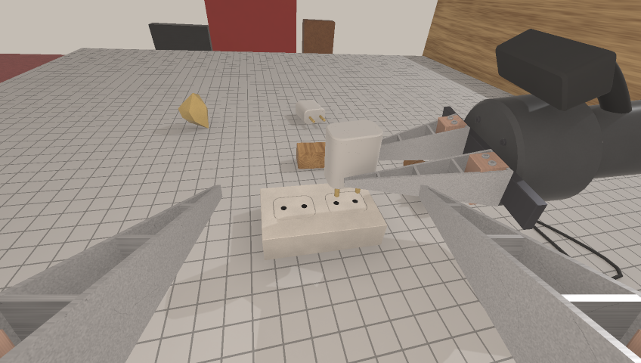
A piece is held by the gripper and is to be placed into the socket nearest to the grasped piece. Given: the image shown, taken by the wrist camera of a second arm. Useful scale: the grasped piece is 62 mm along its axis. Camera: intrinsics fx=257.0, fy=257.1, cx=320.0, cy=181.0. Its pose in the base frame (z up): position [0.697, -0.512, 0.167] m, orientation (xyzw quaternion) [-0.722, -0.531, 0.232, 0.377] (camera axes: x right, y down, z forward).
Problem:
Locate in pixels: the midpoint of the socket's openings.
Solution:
(345,202)
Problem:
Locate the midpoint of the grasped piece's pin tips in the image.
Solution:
(347,194)
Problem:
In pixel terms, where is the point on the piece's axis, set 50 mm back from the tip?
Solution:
(352,143)
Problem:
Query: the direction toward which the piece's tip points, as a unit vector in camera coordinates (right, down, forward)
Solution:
[-0.02, 0.78, 0.62]
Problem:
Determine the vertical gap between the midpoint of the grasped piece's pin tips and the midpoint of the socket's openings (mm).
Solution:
23.0 mm
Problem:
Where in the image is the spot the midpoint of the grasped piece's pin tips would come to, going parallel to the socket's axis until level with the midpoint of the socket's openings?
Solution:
(343,213)
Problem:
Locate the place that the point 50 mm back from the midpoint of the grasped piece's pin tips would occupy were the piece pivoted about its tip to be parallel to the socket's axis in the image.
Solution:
(355,142)
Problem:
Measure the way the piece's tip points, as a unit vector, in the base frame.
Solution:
[0.00, 0.05, -1.00]
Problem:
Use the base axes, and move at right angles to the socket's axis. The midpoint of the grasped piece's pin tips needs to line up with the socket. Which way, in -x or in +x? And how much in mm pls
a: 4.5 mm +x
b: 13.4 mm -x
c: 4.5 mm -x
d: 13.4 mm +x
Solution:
b
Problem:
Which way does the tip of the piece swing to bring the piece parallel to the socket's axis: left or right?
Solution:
Left
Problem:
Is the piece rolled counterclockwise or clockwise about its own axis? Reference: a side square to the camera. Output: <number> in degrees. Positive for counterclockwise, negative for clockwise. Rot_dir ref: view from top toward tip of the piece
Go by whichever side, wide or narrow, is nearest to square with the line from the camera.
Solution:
25
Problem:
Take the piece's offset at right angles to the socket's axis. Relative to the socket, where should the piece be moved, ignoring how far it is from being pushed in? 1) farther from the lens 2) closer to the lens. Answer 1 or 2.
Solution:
1
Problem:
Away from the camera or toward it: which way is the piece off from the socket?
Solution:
toward
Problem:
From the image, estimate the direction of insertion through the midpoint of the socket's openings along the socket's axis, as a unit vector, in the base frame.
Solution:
[0.00, 0.00, -1.00]
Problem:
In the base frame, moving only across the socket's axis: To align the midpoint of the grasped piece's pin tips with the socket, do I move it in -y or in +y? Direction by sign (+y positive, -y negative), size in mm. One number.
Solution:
7.8
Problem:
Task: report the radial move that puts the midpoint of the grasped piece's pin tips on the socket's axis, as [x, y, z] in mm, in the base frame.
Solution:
[-13.4, 7.8, 0.0]
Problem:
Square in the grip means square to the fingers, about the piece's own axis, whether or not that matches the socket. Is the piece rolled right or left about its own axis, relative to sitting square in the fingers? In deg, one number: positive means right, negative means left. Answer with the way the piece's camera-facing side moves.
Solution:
15
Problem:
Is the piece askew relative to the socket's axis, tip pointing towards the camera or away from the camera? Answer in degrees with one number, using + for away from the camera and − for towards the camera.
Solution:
1
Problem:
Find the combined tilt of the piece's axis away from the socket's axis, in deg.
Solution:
3°
